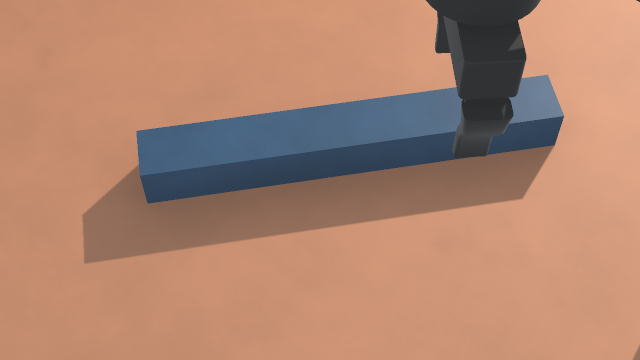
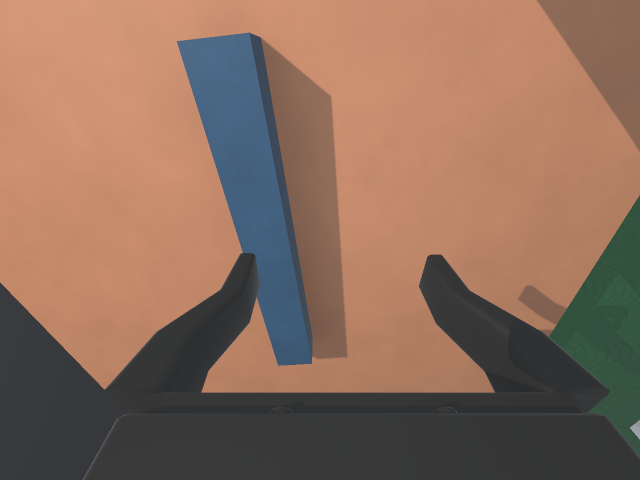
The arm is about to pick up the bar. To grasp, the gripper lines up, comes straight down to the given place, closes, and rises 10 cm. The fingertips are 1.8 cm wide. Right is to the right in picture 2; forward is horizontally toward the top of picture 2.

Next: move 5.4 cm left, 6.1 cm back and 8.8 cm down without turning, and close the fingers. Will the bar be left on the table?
No

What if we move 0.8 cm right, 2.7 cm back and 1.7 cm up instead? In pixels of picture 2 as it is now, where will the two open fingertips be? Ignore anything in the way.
(278, 347) and (441, 347)

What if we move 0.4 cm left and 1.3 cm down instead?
(255, 252) and (405, 253)

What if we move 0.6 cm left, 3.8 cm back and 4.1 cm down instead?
(267, 275) and (378, 276)

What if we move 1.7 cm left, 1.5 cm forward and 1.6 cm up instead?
(190, 267) and (396, 269)
